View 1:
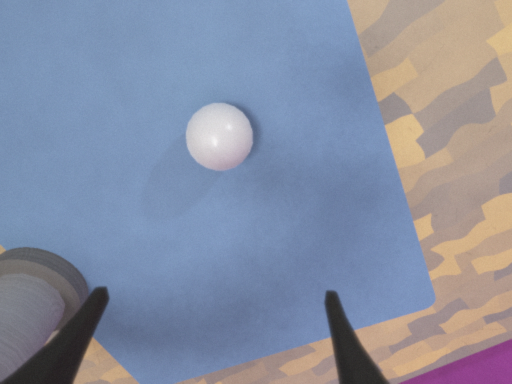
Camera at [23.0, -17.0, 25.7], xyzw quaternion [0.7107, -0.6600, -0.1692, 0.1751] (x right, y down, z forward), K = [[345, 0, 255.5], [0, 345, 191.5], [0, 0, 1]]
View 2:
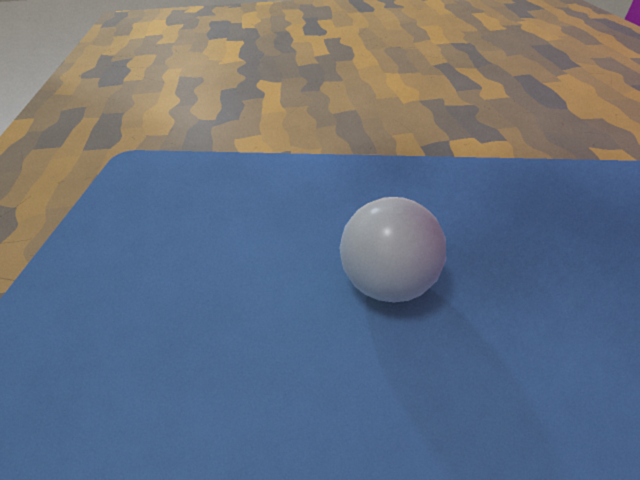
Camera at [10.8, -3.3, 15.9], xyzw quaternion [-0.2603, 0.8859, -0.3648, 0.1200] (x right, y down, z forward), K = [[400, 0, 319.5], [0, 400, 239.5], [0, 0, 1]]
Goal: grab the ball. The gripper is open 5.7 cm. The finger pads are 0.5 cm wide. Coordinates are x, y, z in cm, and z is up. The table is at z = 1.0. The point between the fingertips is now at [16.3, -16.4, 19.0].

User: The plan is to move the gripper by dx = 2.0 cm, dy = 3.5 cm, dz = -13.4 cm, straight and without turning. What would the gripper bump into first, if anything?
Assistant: Nothing

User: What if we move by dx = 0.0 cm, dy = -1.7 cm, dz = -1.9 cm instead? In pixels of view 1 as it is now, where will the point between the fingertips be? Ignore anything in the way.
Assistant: [276, 253]

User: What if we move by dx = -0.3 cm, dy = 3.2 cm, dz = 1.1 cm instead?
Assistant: [76, 327]

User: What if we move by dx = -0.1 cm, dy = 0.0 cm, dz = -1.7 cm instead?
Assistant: [222, 257]

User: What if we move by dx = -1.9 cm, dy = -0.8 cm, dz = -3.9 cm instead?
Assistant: [247, 257]

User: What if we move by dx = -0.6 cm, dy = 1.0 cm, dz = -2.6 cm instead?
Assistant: [196, 249]
